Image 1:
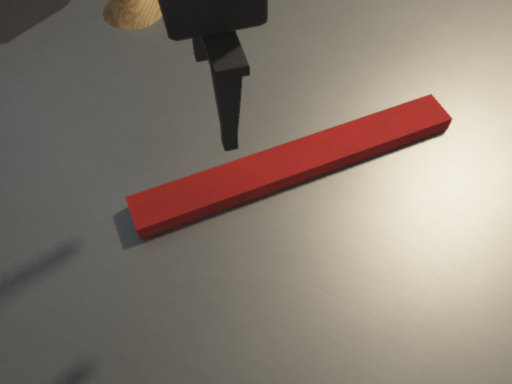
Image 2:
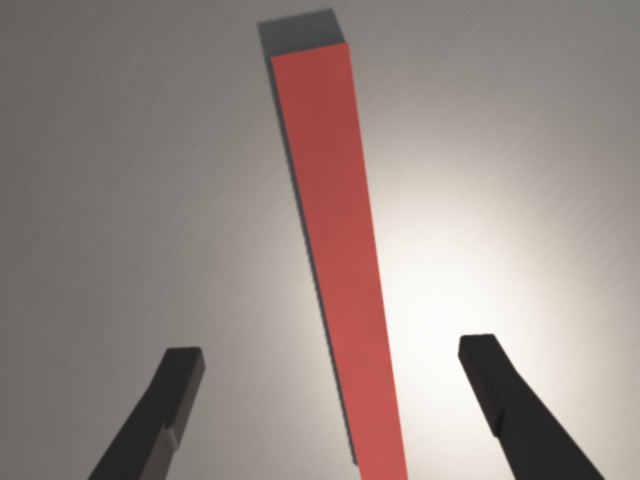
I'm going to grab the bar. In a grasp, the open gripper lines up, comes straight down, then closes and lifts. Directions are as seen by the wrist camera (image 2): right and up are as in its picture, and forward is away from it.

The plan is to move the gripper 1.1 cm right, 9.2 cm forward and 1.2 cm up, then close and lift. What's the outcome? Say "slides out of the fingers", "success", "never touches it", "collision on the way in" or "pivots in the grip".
never touches it
